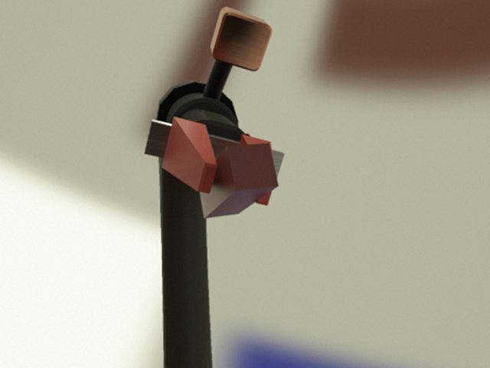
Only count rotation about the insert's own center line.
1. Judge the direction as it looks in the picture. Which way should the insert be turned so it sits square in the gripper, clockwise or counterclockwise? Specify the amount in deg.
18° clockwise

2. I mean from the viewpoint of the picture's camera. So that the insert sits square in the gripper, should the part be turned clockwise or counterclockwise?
clockwise

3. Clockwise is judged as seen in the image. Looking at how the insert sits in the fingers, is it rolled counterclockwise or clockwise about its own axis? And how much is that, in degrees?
18° counterclockwise

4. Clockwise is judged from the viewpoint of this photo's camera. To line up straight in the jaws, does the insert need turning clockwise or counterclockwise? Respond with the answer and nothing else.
clockwise
